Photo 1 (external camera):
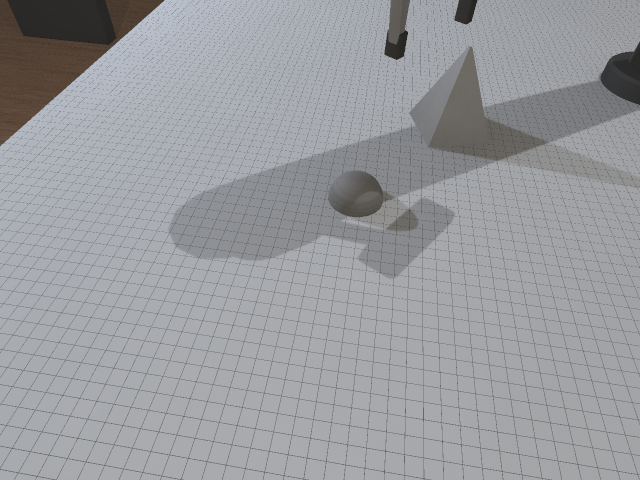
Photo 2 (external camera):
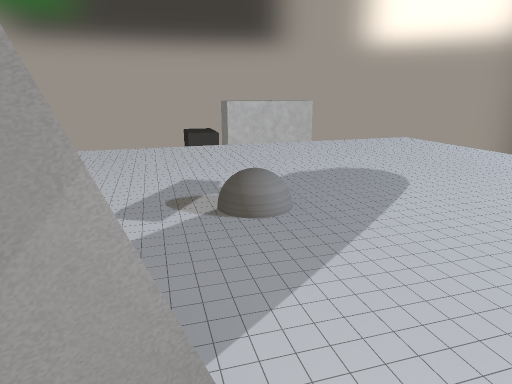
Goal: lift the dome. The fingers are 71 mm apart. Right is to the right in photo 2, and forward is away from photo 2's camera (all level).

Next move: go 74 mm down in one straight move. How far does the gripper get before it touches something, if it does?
All the way
